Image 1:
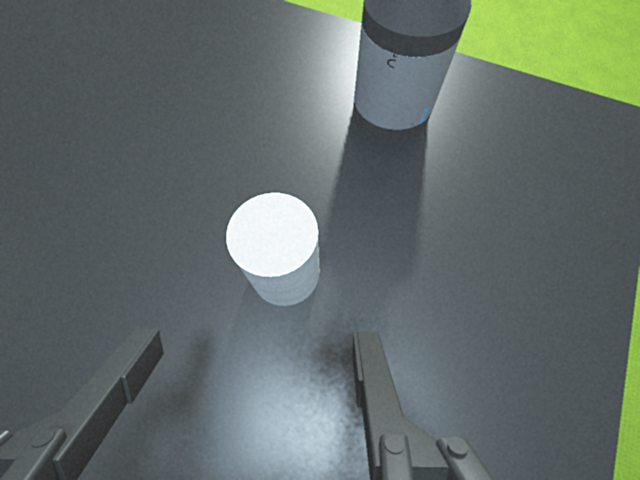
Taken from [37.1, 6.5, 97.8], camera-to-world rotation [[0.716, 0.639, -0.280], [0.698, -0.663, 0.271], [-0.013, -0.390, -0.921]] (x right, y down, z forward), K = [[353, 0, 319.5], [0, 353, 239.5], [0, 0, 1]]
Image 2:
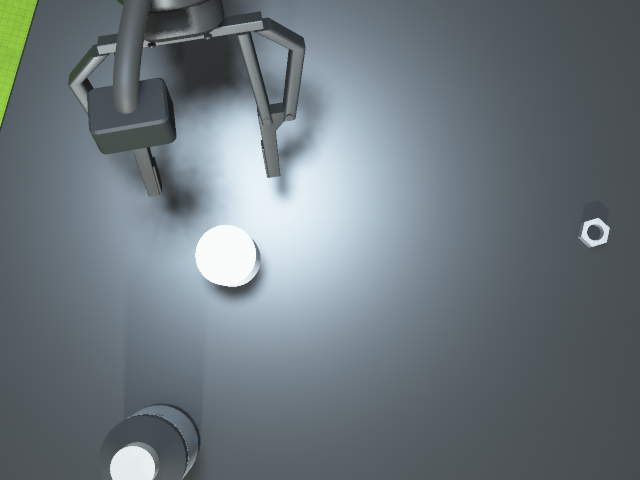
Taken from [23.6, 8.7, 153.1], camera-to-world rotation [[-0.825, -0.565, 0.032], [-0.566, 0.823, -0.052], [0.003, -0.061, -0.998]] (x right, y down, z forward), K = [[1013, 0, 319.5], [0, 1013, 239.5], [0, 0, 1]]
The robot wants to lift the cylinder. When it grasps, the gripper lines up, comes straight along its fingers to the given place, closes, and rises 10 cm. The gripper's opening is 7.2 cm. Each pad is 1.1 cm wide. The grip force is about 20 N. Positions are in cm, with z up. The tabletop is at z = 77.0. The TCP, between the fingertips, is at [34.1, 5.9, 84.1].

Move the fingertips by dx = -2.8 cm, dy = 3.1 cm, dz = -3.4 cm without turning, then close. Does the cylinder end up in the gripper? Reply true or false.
true

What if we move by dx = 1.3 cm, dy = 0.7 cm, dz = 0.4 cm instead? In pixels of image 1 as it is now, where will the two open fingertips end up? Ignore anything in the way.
[194, 352] and [394, 354]

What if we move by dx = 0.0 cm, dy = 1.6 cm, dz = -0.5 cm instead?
[199, 314] and [378, 316]

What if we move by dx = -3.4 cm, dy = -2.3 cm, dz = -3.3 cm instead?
[109, 334] and [260, 336]

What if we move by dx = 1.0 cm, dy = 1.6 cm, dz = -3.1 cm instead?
[231, 339] and [387, 341]
